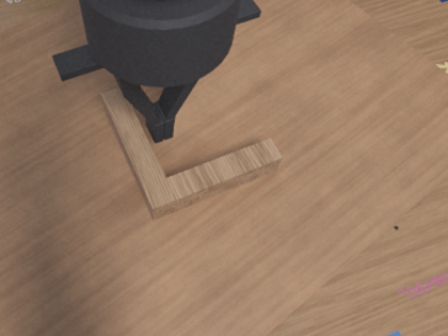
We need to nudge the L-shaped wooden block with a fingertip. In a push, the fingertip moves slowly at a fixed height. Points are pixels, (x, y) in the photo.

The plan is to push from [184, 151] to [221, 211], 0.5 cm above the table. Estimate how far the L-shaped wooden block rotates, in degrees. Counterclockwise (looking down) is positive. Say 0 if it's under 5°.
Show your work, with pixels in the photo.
In the photo, it goes mostly down.
The center of mass is at [174, 161].
The push's line passes right of the center of mass.
Pushing down, right of the center of mass, turns it clockwise.
Answer: -7
